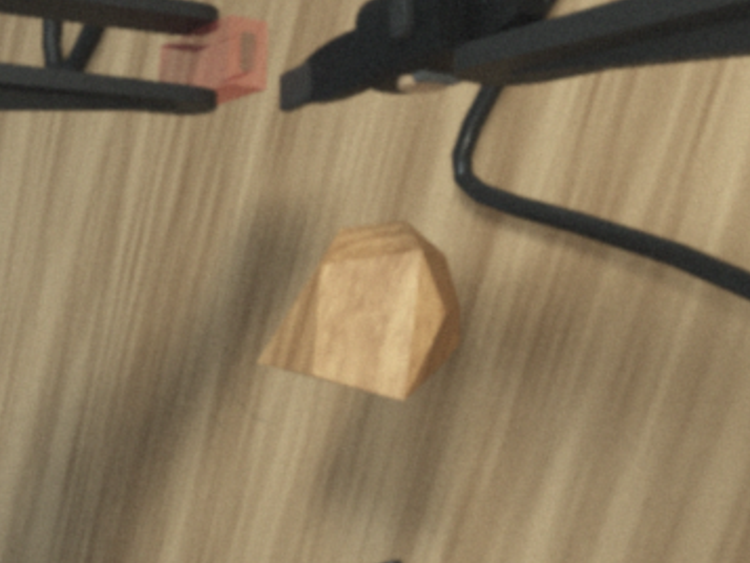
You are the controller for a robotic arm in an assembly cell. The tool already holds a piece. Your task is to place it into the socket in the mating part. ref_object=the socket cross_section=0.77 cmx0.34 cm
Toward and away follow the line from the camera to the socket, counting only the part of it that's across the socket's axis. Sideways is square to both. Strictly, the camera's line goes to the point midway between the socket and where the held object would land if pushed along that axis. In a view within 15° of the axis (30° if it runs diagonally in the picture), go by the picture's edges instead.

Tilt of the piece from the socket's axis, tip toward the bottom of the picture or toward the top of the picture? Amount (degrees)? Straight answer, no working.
Down, 3°
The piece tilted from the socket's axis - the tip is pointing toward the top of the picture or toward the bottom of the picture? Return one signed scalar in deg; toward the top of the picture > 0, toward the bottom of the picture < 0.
-3
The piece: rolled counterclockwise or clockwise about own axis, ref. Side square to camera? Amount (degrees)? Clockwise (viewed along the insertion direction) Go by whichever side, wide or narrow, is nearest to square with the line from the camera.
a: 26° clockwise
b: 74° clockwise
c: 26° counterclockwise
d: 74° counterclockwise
a
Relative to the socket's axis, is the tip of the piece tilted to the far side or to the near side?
Far side
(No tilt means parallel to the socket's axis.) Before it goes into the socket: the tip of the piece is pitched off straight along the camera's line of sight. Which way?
Away from the lens
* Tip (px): [285, 93]
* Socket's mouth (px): [248, 52]
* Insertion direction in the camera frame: [-0.50, -0.01, 0.87]
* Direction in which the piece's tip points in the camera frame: [-0.38, 0.00, 0.93]
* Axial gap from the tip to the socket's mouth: 12 mm
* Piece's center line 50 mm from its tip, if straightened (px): [481, 32]
